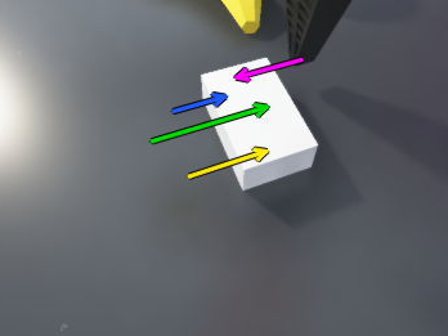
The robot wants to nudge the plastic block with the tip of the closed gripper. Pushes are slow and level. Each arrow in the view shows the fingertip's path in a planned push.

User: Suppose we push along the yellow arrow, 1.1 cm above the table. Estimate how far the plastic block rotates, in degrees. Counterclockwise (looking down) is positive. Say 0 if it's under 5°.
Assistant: 28
